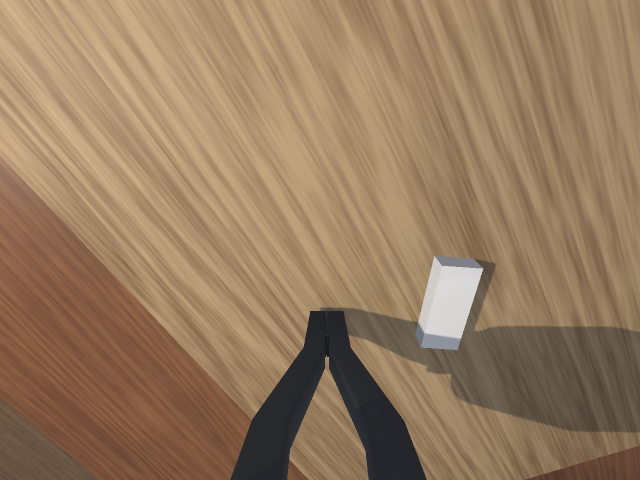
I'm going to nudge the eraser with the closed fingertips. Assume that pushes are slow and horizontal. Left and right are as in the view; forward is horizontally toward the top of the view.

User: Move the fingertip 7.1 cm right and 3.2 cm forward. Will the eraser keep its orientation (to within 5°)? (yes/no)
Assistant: no

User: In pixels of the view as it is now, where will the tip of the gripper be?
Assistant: [459, 274]

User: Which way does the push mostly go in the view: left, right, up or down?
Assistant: right

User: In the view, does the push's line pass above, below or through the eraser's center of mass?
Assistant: Above it

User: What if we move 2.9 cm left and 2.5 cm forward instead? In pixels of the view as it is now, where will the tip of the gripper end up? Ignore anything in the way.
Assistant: [275, 283]
